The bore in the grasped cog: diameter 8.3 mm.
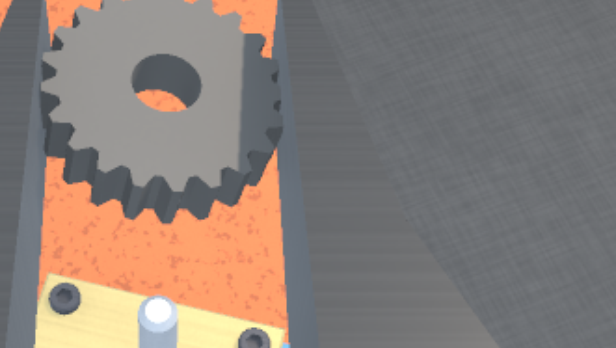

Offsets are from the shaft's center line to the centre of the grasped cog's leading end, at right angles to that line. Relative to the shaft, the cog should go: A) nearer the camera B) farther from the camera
A

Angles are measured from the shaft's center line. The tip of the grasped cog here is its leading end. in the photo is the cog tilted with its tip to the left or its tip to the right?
left

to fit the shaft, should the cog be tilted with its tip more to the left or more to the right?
right

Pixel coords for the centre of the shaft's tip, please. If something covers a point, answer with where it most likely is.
(157, 310)

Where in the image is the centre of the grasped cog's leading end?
(156, 117)

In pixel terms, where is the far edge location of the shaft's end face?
(157, 298)

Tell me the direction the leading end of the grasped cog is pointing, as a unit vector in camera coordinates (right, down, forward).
[-0.16, 0.59, 0.80]

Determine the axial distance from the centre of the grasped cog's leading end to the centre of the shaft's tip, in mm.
50.7 mm

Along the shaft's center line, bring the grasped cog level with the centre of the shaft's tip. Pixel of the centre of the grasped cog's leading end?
(157, 301)
